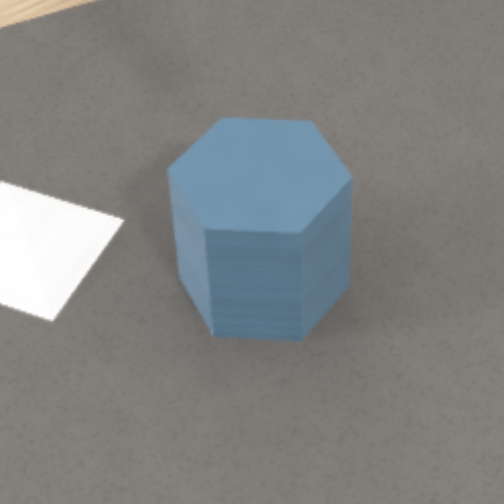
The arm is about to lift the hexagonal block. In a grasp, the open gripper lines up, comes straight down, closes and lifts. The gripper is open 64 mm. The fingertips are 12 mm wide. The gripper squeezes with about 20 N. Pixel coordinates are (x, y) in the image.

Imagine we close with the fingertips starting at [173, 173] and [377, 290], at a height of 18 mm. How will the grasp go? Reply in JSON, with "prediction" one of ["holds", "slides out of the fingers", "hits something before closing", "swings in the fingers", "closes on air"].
{"prediction": "holds"}
